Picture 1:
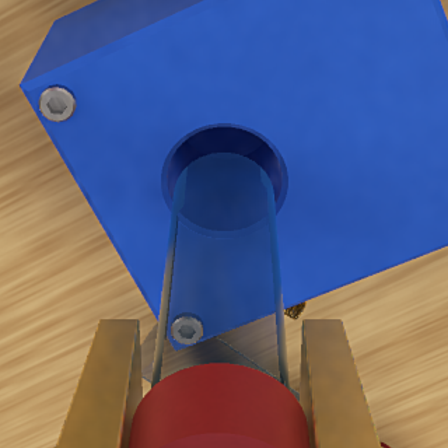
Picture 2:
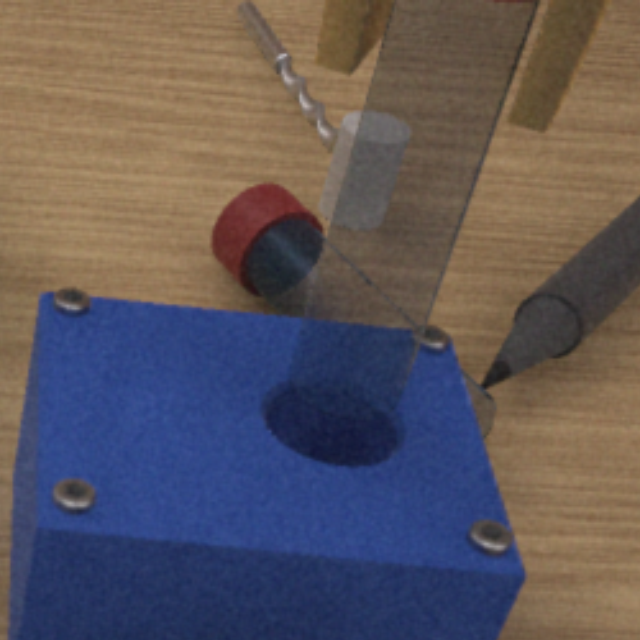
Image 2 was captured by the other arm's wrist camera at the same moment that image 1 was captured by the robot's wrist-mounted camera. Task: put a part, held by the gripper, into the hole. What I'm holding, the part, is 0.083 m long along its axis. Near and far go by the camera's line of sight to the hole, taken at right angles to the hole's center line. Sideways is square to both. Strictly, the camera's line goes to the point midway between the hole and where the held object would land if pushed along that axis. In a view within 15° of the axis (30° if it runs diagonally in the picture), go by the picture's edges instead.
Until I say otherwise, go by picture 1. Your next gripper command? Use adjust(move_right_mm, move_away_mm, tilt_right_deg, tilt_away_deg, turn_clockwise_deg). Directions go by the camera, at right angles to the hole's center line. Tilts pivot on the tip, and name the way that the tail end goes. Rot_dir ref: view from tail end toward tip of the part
adjust(0.1, 0.4, 0, 0, 0)
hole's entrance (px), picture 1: (224, 182)
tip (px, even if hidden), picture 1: (223, 196)
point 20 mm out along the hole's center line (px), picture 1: (223, 231)
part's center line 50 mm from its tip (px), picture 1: (221, 348)
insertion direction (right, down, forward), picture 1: [0.00, -0.46, 0.89]
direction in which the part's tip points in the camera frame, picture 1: [0.00, -0.46, 0.89]
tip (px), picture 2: (342, 388)
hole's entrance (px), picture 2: (332, 420)
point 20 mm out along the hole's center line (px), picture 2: (364, 320)
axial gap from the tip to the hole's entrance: 6.8 mm
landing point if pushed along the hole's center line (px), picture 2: (332, 421)
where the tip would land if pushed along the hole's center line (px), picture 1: (224, 180)

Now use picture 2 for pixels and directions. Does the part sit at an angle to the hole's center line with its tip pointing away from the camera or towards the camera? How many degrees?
0 degrees
